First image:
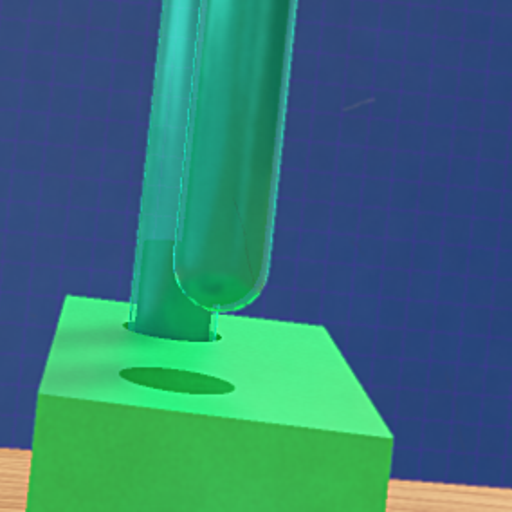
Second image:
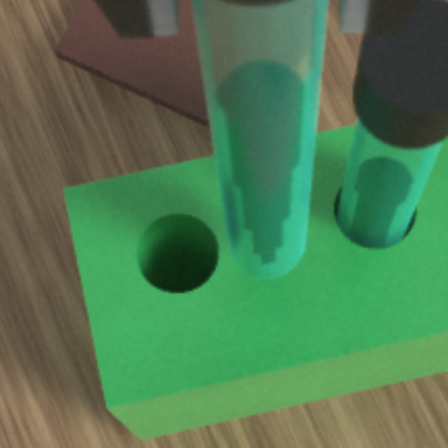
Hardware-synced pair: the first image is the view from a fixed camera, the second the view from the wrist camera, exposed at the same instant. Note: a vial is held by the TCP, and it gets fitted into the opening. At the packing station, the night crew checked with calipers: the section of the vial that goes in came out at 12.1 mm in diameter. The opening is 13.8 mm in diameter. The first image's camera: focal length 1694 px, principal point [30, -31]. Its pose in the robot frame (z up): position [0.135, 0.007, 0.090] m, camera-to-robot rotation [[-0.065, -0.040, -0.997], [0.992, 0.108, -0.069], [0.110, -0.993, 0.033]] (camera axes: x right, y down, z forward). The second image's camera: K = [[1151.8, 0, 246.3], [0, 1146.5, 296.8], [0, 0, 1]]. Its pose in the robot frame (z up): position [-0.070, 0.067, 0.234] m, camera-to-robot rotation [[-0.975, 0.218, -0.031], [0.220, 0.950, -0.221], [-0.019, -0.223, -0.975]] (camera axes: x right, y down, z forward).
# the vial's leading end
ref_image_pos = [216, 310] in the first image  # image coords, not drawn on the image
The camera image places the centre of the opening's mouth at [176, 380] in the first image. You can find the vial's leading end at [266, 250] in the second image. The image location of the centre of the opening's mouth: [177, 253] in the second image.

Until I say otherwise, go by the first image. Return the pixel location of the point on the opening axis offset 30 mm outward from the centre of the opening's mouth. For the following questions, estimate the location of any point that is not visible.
[204, 124]
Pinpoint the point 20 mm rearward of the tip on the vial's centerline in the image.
[232, 150]
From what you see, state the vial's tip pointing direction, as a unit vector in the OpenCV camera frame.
[-0.11, 0.99, -0.03]
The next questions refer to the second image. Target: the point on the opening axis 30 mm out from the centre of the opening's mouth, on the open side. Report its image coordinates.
[161, 197]
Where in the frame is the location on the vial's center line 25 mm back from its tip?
[265, 202]
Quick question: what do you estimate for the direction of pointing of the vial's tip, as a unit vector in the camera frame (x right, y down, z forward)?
[0.02, 0.22, 0.97]
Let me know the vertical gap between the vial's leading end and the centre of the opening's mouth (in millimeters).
7 mm
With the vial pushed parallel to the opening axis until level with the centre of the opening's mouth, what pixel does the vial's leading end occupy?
[266, 260]
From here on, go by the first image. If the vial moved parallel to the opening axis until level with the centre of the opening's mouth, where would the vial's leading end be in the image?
[210, 362]
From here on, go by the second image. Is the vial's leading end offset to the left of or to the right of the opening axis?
right
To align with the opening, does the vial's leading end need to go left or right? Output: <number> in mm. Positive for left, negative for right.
+14
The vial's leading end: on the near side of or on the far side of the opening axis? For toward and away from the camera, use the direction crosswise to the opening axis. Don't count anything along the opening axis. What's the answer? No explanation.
near side
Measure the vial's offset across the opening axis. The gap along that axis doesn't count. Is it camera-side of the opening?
Yes.
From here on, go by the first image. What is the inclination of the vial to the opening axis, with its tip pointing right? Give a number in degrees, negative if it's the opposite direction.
0
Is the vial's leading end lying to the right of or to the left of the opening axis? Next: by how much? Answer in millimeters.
right, 4 mm
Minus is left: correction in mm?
-4 mm
